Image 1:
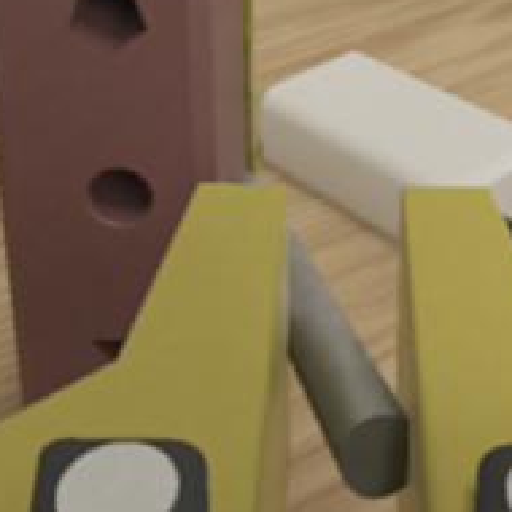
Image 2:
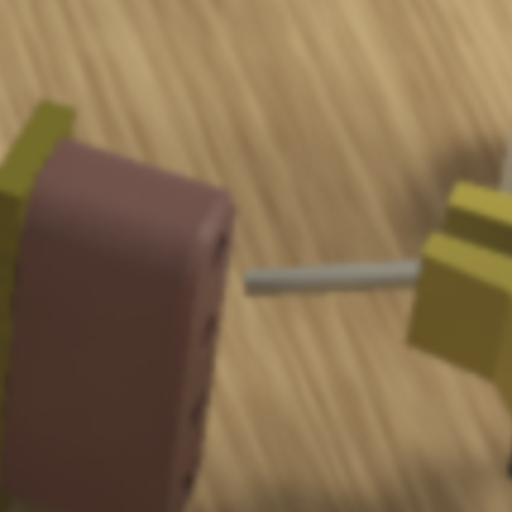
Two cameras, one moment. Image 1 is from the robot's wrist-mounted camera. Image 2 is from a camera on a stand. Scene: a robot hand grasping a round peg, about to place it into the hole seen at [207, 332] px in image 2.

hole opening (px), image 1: (119,197)
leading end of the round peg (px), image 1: (244,197)
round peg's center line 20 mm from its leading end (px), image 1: (288,281)
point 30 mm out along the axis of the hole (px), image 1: (31,454)
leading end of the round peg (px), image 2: (245,283)
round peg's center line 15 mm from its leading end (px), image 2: (338,278)
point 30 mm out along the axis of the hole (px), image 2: (386,393)
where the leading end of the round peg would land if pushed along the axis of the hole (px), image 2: (234,279)
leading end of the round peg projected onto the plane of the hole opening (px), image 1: (246,186)

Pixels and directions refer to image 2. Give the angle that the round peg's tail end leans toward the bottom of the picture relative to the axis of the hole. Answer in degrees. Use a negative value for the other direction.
-21

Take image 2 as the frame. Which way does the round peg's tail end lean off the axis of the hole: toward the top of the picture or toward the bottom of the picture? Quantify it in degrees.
21° up

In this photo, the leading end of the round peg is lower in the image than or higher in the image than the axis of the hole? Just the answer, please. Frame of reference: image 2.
higher

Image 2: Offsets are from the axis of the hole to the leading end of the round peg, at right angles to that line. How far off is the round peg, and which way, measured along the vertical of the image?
9.4 mm toward the top

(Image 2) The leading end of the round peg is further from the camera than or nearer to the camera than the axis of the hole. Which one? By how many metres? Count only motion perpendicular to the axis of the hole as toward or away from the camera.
0.0072 m further

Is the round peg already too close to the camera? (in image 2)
No

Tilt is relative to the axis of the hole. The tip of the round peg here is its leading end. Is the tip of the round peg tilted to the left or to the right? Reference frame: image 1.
The tip is tilted to the left.

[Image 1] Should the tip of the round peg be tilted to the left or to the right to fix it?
The tip should be tilted to the right.
